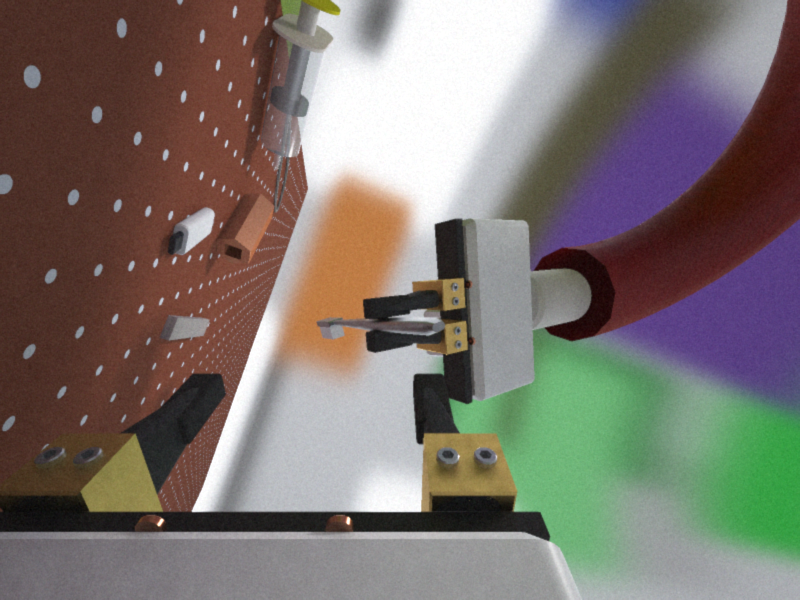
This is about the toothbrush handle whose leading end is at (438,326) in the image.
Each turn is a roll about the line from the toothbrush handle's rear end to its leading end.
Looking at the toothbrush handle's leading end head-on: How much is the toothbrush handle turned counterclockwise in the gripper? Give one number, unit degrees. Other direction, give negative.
9
